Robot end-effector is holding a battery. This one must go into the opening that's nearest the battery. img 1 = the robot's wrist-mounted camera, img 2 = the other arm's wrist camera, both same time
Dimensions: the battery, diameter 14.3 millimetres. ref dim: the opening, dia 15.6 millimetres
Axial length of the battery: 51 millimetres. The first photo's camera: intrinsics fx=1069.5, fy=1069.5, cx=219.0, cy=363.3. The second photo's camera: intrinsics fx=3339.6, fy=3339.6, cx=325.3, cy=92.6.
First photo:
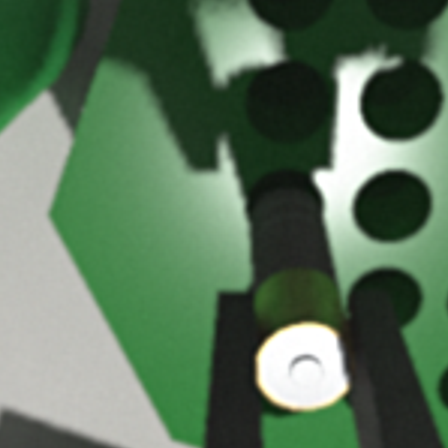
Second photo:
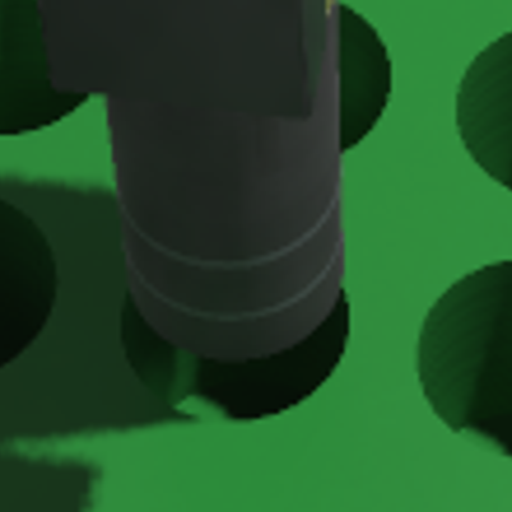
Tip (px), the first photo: (286, 224)
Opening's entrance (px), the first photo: (284, 207)
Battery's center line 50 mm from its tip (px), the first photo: (306, 368)
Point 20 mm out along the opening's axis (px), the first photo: (290, 254)
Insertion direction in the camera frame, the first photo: [0.00, -0.53, 0.85]
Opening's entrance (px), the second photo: (235, 320)
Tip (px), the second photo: (236, 269)
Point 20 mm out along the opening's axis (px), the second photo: (221, 158)
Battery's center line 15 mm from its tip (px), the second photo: (226, 143)
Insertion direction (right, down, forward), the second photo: [0.02, 0.56, 0.82]
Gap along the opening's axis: 6.7 mm
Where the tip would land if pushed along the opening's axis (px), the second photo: (240, 321)
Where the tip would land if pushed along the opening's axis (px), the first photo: (284, 209)
